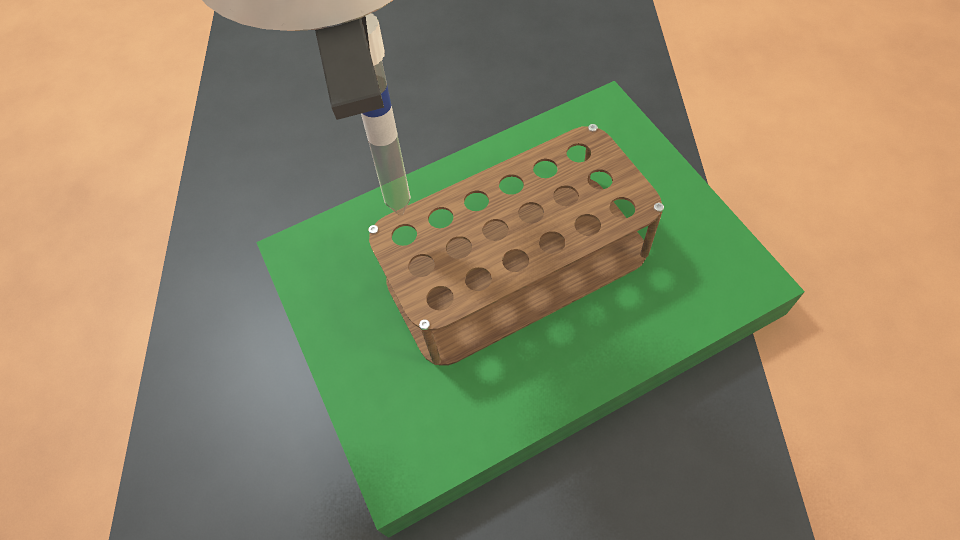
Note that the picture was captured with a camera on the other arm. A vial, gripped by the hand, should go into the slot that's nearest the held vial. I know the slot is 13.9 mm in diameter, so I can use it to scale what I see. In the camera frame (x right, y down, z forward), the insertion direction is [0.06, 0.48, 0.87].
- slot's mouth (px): (404, 234)
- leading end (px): (400, 213)
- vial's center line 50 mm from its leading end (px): (383, 140)
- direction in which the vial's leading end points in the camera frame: [0.04, 0.54, 0.84]
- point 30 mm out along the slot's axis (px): (393, 201)

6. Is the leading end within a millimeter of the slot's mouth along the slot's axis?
no
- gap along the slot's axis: 25.2 mm
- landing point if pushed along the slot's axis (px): (408, 240)

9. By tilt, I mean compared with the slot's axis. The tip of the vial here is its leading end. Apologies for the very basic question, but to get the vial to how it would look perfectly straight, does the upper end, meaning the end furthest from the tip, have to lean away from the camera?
No

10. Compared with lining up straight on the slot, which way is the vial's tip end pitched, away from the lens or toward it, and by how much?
Toward the lens, 4°

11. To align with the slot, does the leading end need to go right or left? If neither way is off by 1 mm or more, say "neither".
left

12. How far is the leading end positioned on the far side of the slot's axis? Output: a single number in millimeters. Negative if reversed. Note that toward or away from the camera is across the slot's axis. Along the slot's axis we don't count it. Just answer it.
-4.2

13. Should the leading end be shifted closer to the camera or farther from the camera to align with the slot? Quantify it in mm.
farther, 4.2 mm

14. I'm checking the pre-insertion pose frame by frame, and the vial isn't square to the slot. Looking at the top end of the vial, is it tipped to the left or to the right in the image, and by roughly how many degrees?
To the right, about 2°
